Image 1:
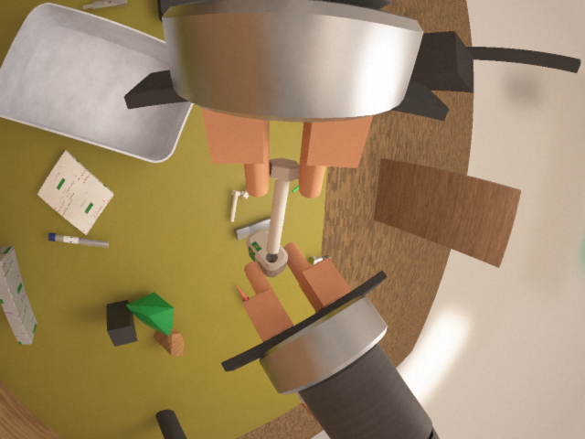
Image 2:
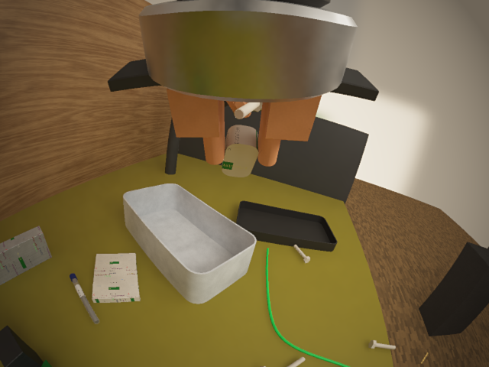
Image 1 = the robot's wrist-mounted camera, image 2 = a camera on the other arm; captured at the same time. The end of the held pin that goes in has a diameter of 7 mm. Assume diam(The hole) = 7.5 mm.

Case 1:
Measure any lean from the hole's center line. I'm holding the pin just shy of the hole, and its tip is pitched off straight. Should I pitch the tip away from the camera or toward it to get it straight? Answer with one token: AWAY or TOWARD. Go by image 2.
AWAY
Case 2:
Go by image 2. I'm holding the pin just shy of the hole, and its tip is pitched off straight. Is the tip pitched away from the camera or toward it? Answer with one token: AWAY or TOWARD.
TOWARD
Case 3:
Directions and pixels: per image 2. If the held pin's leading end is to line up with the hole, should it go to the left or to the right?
Right
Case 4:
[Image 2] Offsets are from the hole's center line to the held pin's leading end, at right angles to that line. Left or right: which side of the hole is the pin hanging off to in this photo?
left
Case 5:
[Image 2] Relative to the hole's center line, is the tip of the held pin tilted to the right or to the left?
Left
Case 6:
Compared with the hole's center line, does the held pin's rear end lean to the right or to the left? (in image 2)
Right
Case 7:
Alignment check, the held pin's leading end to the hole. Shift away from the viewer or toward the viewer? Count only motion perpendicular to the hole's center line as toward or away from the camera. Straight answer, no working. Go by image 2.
Away
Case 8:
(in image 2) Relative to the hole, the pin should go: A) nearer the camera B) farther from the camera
B
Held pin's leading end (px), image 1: [272, 250]
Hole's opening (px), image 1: [271, 257]
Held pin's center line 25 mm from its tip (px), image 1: [277, 212]
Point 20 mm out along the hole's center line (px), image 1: [272, 244]
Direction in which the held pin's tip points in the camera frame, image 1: [-0.15, 0.85, 0.51]
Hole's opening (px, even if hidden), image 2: [239, 132]
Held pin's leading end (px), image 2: [239, 114]
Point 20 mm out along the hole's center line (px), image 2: [240, 112]
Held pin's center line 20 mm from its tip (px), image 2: [247, 108]
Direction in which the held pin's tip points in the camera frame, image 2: [-0.29, 0.51, -0.81]
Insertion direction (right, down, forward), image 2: [-0.01, 0.83, -0.55]
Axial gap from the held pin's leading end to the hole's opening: 16 mm
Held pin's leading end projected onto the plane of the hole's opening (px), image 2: [238, 129]
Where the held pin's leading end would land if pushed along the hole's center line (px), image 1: [271, 260]
